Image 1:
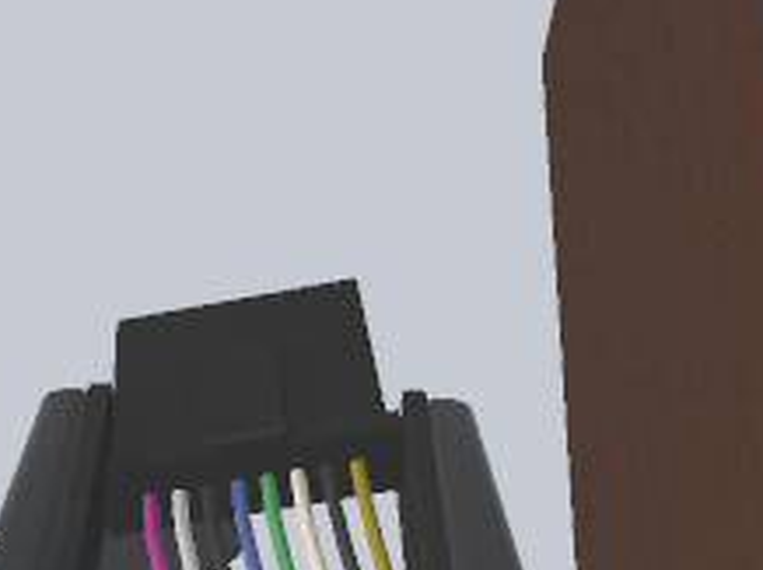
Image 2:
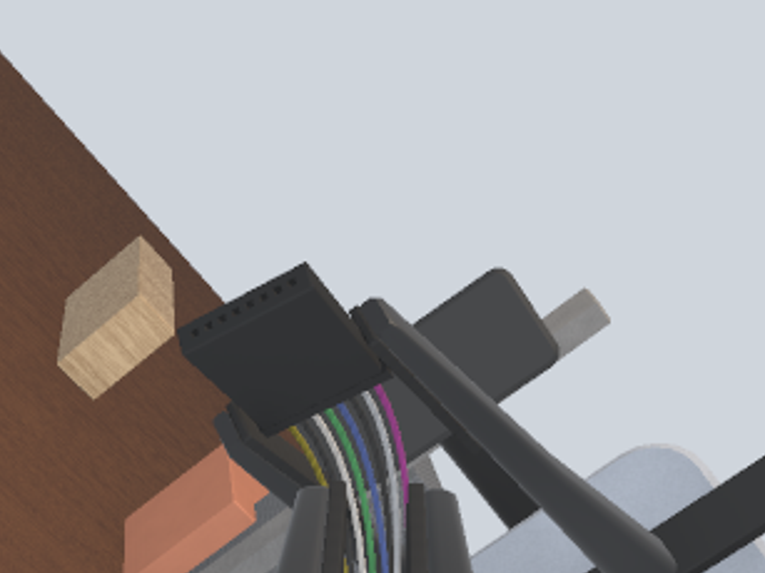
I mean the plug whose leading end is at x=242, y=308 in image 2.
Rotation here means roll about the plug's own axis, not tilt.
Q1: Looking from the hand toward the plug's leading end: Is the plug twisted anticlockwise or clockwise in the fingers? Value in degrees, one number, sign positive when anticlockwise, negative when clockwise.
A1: 11

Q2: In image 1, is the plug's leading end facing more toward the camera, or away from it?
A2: Away

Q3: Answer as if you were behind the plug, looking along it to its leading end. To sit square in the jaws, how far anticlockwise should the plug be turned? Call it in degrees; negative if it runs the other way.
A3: -11
